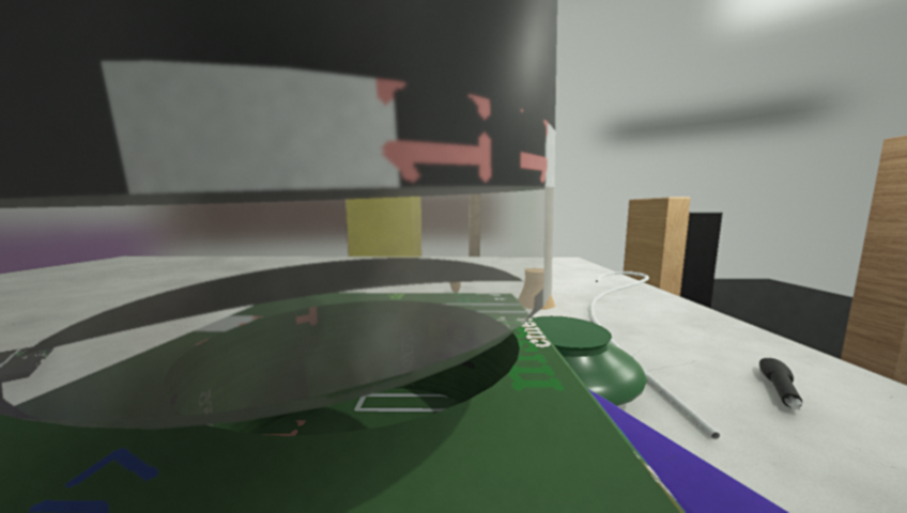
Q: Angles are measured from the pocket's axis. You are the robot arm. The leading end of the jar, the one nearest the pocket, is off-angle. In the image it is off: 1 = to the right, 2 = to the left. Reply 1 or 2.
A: 1
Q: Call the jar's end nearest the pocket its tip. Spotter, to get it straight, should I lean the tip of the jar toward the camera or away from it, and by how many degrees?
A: Toward the camera, 3°
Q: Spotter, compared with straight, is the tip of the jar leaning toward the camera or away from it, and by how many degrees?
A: Away from the camera, 3°
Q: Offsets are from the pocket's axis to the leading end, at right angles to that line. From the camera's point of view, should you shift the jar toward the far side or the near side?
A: The far side
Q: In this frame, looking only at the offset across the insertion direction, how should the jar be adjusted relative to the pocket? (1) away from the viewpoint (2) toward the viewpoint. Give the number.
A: 1
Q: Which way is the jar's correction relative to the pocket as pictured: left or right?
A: Right
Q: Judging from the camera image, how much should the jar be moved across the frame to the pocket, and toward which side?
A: 5.0 mm toward the right
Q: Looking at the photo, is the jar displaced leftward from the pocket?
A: Yes
